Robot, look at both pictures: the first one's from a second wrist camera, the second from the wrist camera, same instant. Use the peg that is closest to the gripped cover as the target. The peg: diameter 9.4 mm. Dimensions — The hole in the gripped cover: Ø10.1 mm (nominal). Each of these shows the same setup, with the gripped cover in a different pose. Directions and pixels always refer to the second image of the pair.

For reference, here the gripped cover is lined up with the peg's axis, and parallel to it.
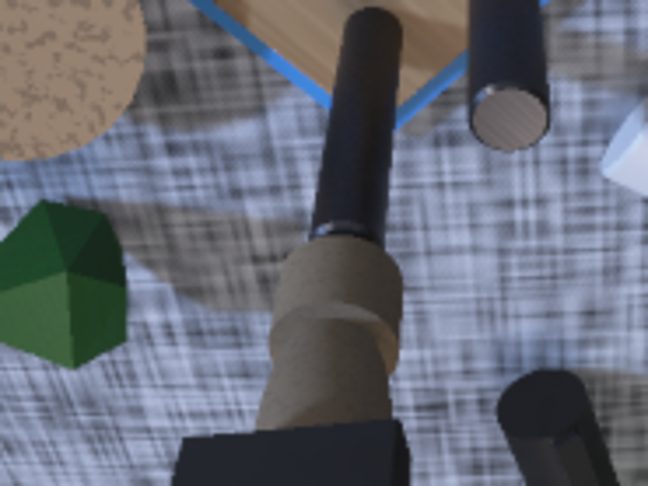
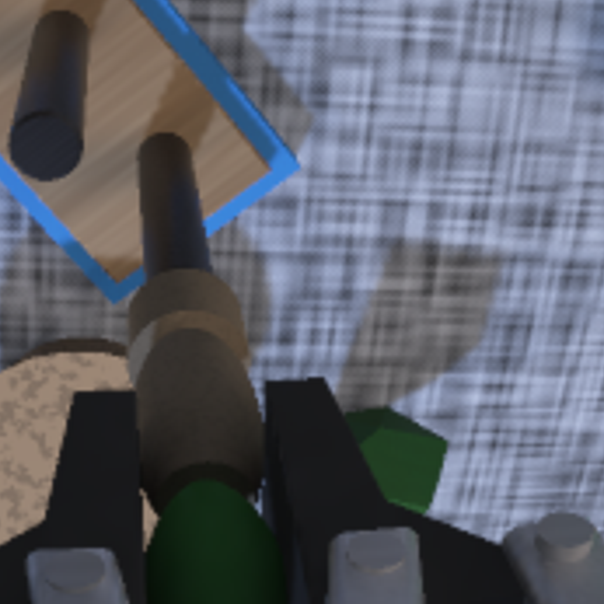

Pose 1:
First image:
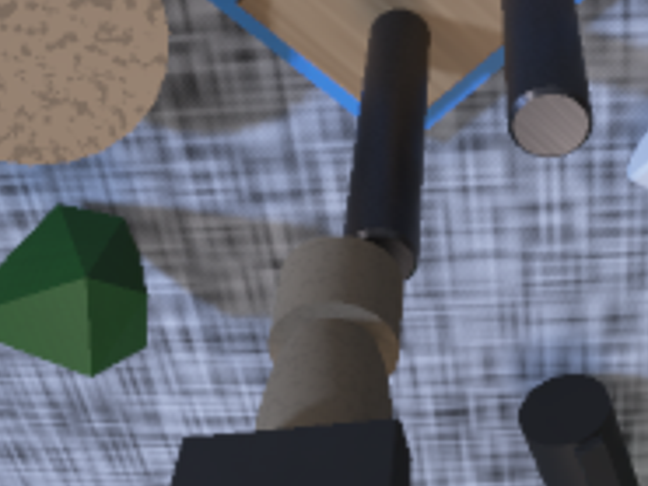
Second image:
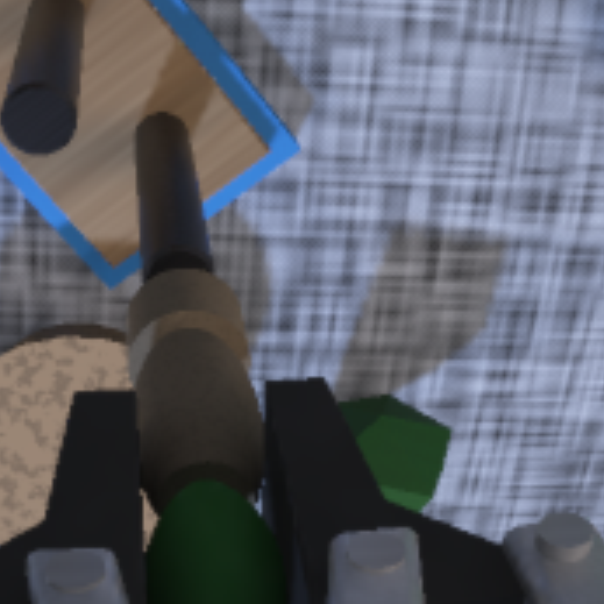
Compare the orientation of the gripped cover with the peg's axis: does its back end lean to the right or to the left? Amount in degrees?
0°
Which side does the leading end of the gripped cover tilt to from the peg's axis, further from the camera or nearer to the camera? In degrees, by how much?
0°
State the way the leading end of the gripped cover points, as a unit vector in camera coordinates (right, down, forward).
[0.01, -0.36, 0.93]
